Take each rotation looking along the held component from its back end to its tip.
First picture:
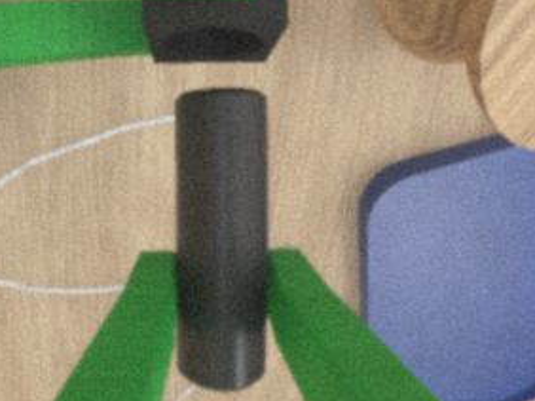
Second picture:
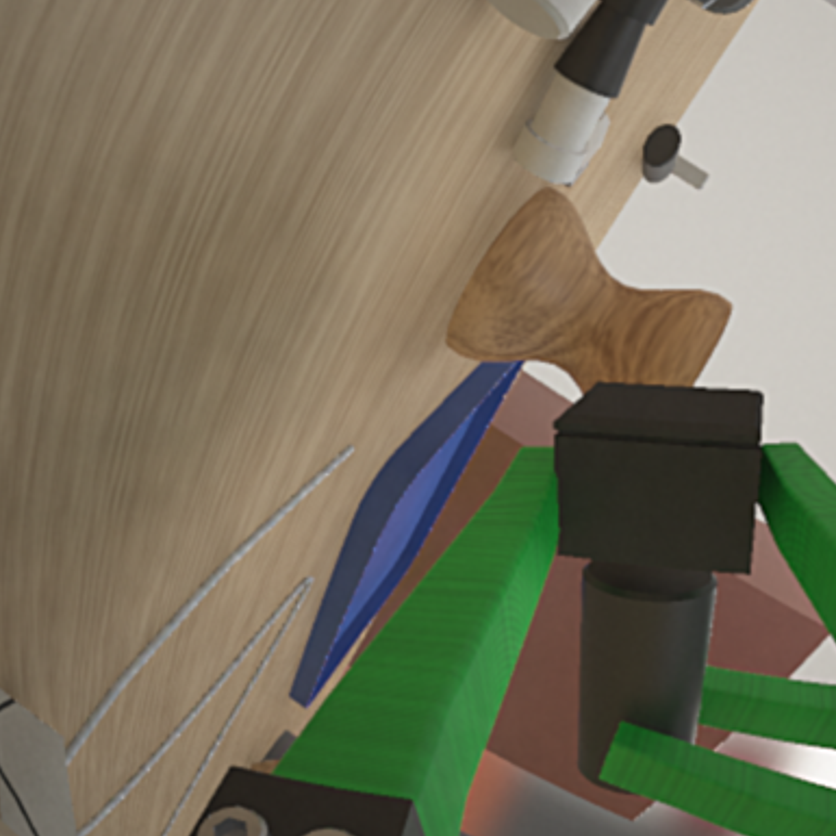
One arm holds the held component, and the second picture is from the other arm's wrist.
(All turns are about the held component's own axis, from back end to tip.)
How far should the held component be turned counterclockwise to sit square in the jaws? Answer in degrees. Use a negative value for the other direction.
+5
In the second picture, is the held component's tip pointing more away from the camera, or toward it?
toward
